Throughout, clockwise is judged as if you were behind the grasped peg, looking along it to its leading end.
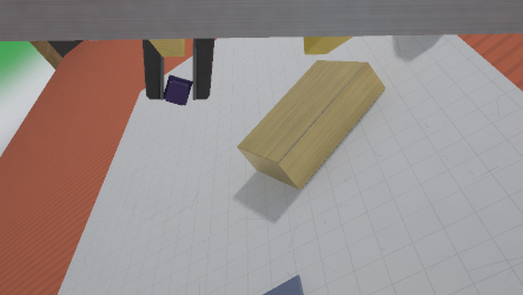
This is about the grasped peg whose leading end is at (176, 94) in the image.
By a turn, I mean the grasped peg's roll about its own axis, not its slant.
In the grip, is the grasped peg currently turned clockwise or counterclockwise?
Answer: counterclockwise
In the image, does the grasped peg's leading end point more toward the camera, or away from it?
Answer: toward
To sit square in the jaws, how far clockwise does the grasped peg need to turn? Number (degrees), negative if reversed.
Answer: 16
